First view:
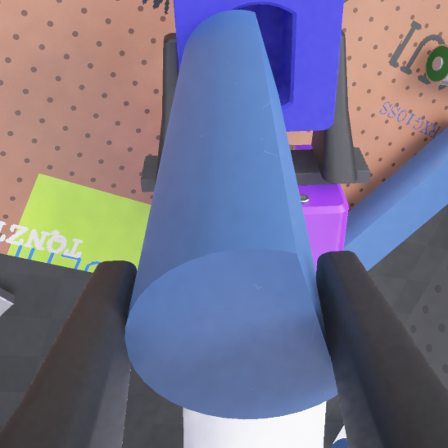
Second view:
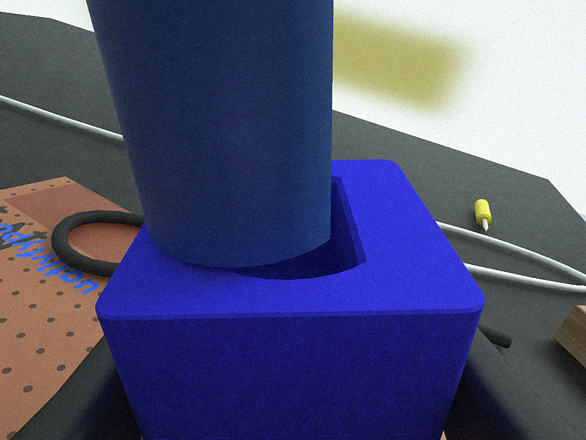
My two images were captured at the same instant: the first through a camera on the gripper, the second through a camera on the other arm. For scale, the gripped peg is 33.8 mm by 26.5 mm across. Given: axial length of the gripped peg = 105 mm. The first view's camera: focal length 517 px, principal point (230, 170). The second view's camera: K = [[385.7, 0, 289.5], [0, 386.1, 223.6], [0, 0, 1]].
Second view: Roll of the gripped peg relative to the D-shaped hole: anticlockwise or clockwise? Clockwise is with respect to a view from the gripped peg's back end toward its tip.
Anticlockwise

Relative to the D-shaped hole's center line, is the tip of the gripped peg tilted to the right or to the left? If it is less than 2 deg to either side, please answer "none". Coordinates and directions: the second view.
none

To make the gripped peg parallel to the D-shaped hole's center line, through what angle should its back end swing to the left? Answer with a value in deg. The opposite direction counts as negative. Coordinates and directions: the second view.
-2

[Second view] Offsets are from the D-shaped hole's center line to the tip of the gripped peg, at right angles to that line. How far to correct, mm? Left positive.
-6.8 mm

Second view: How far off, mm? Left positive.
6.8 mm

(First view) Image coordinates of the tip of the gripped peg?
(237, 65)

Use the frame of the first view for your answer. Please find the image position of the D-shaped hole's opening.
(259, 62)

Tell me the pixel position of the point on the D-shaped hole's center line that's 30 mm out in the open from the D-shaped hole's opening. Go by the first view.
(268, 103)

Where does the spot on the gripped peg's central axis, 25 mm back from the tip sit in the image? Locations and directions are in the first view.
(238, 98)

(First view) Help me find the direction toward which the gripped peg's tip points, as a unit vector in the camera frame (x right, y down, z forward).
[-0.01, -0.53, 0.85]

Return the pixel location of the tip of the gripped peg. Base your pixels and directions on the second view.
(249, 208)

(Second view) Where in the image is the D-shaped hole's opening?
(288, 213)

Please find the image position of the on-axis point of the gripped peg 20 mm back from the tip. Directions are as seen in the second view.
(235, 88)

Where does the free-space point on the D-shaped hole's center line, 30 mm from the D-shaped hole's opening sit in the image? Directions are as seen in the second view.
(284, 20)

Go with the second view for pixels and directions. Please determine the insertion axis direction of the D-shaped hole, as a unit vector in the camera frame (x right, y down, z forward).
[0.02, 0.86, 0.51]

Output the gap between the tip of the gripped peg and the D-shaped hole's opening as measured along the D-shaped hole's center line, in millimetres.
1.2

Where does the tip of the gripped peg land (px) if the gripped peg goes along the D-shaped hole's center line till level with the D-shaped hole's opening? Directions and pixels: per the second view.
(249, 214)

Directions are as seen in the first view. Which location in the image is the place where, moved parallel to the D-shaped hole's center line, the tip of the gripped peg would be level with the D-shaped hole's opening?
(236, 63)

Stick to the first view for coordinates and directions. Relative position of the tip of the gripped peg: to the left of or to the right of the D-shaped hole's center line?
Left

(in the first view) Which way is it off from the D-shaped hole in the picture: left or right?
Left
